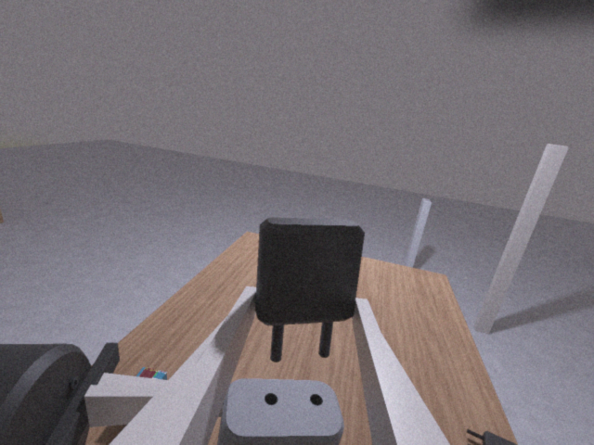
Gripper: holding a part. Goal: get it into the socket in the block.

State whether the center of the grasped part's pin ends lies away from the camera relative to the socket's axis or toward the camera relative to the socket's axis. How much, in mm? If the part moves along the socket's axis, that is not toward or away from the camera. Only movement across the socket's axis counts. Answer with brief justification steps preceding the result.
Tip at [300, 357], socket at [294, 399]
Gap along the axis ≈ 22.8 mm
Pushed straight in, it lands at [289, 400]
Its miss has a component of 2.4 px toward the camera
Scale that way ≈ 2.13 px/mm
Offset = 2.4 / 2.13 = 1.1 mm
Final answer: toward, 1.1 mm
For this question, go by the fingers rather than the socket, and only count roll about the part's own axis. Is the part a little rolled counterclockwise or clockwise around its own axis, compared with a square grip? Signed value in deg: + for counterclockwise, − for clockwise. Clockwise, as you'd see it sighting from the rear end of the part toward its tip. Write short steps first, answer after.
Across its tip, its midline runs from [270, 360] to [328, 354]
Square in the fingers, that would run from [270, 353] to [330, 360]
So it's rolled about 18° counterclockwise
Final answer: +18
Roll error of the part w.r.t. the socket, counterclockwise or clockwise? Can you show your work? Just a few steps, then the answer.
Across its tip, its midline runs from [270, 360] to [328, 354]
Matched to the socket, that would run from [270, 358] to [329, 356]
So it's rolled about 5° counterclockwise
Final answer: counterclockwise
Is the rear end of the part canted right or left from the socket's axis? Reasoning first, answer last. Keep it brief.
Tip at [300, 357]
50 mm back along its center line: [312, 231]
If it were straight, that would be at [329, 239]
The difference has a component of 19.4 px left
At about 2.99 px/mm, that's 19.4 / 2.99 = 6.5 mm
Its rear end leans asin(6.5 / 50) = 7° that way, so its tip points right
Final answer: left
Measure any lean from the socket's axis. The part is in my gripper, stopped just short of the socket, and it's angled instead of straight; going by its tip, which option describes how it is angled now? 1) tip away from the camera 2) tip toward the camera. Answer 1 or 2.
2
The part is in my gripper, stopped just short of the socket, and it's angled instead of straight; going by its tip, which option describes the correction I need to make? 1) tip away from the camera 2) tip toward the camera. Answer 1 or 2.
1
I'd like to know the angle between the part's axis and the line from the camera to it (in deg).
53°
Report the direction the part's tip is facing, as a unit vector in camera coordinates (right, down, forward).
[-0.08, 0.97, 0.23]
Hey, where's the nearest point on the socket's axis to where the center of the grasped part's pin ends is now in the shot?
[305, 356]
